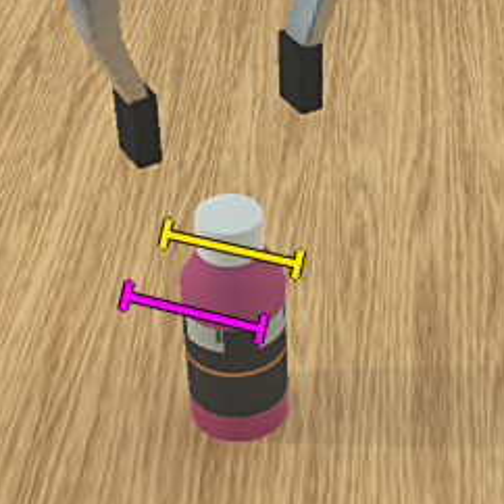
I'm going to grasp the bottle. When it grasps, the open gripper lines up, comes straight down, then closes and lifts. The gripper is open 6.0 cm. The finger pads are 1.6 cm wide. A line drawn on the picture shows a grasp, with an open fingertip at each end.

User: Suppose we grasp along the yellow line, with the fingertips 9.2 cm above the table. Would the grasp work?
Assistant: Yes.
